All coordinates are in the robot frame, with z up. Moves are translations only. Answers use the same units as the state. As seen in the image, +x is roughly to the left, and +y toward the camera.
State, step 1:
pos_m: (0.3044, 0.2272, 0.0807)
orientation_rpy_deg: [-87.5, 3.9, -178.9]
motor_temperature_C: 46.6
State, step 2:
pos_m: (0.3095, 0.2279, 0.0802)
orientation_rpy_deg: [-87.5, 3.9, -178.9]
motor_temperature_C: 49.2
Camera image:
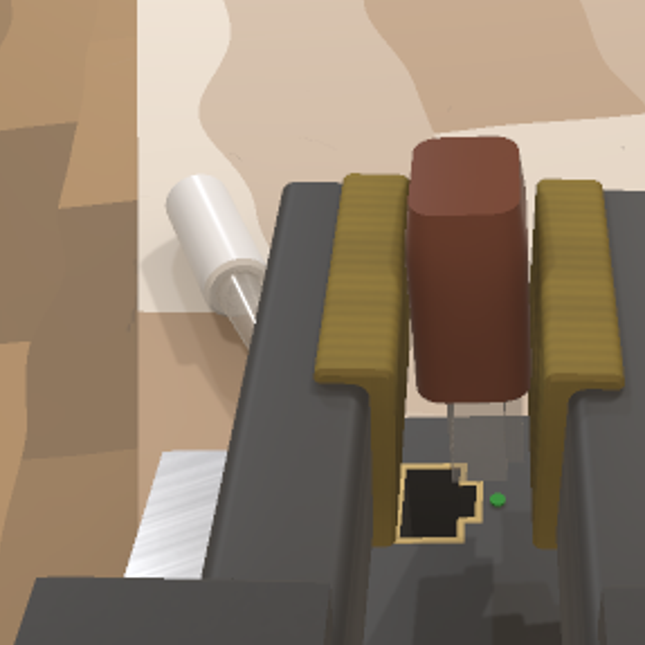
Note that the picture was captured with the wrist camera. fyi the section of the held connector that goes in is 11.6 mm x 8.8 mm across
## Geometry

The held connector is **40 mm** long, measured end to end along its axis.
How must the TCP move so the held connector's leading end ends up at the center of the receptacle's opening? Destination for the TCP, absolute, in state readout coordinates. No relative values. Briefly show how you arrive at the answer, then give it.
Now at (0.3095, 0.2279, 0.0802)
Move by (0.0067, -0.0001, -0.0090)
x: 0.3095 + 0.0067 = 0.3162
y: 0.2279 - 0.0001 = 0.2278
z: 0.0802 - 0.0090 = 0.0712
=> (0.3162, 0.2278, 0.0712)
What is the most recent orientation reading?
[-87.5, 3.9, -178.9]
